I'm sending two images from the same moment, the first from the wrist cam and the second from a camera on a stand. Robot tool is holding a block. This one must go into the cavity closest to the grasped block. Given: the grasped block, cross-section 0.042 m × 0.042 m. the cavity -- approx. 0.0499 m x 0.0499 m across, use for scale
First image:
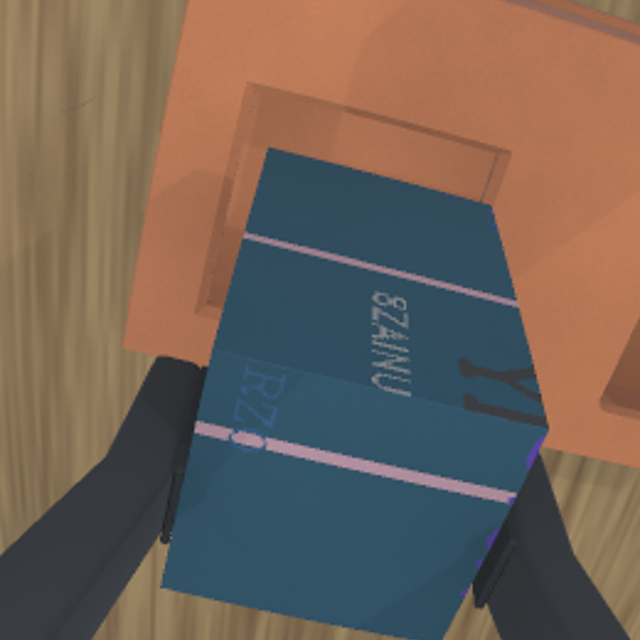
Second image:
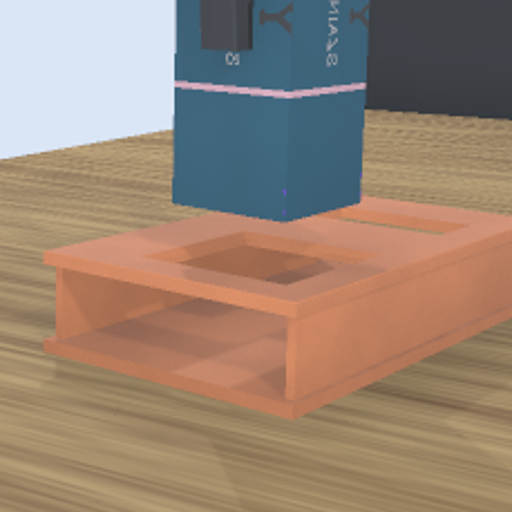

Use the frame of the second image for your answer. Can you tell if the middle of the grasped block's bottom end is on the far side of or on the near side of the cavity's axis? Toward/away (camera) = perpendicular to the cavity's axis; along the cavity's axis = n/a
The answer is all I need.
Far side
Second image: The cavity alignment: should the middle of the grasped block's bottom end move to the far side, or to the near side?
Near side
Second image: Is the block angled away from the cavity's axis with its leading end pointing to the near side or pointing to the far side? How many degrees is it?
0°
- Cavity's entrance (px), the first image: (346, 236)
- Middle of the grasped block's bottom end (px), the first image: (351, 274)
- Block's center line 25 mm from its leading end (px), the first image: (348, 343)
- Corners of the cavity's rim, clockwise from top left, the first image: (254, 93), (500, 157), (425, 362), (204, 309)
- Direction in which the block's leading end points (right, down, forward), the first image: [0.05, -0.53, 0.85]
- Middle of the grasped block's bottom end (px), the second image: (267, 203)
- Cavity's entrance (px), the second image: (263, 255)
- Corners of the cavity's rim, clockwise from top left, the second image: (150, 256), (245, 232), (373, 254), (284, 282)
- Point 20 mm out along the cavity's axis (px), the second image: (264, 192)
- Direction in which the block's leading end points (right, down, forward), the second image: [-0.02, 0.98, 0.19]
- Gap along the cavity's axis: 16.4 mm
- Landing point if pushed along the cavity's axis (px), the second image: (265, 254)
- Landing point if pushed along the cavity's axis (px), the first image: (352, 237)
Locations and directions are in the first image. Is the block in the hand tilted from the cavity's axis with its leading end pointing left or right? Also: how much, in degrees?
0°
